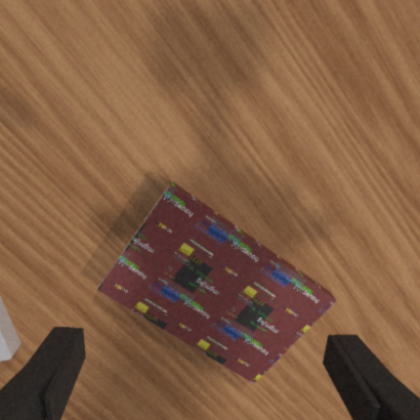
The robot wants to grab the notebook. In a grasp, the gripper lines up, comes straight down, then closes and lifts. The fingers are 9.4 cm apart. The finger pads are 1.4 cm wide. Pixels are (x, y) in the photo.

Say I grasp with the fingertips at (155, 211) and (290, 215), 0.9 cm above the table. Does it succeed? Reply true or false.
false
